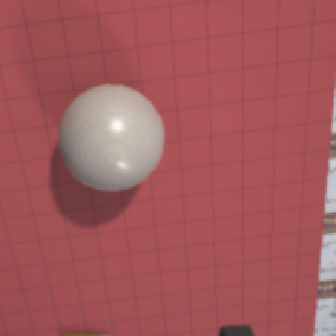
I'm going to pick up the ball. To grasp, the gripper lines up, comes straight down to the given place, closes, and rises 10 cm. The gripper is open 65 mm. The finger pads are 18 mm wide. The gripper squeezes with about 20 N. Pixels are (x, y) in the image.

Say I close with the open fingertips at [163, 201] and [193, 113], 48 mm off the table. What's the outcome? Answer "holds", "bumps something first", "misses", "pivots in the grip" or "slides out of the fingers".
misses
